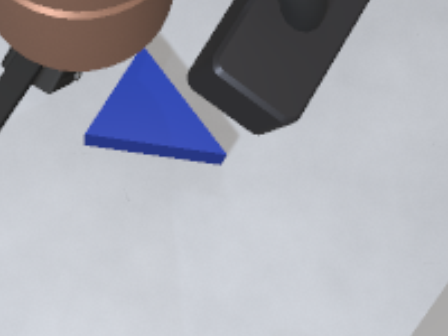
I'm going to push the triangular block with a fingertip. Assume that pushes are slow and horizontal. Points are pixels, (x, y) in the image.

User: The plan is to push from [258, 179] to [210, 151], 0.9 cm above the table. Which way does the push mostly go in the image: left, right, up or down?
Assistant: left

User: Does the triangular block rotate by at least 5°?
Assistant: No.
